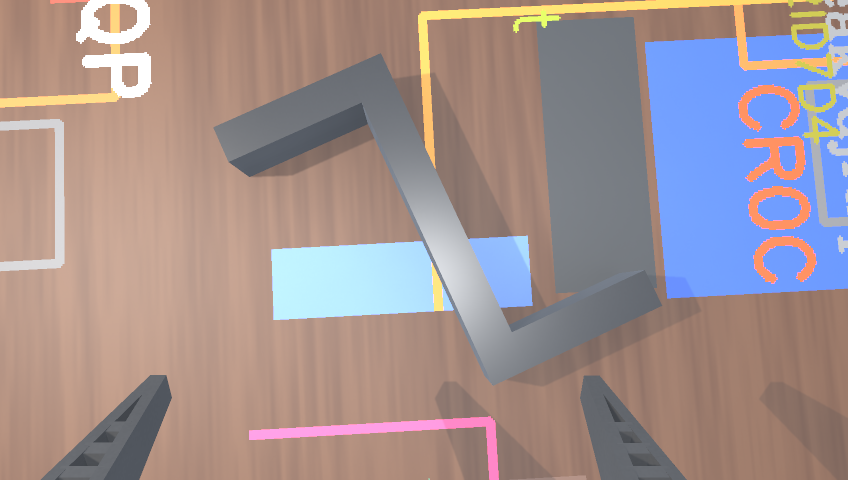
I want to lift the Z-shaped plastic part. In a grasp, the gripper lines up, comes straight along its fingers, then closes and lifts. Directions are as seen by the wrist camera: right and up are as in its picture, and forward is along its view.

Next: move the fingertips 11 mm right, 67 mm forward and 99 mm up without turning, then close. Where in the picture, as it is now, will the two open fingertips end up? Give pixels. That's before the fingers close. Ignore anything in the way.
[278, 56] and [567, 58]

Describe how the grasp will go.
The fingers miss it, and close on air.

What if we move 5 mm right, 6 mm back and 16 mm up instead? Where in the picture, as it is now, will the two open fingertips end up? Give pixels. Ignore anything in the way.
[178, 323] and [607, 324]

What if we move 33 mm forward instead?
[214, 360] and [554, 361]

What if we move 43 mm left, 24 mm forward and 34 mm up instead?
[47, 245] and [406, 246]

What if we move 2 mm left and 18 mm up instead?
[160, 311] and [572, 312]

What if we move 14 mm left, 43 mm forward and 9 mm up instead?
[177, 325] and [501, 326]

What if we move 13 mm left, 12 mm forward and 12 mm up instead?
[134, 329] and [519, 330]

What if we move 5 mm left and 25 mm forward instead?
[187, 365] and [542, 366]
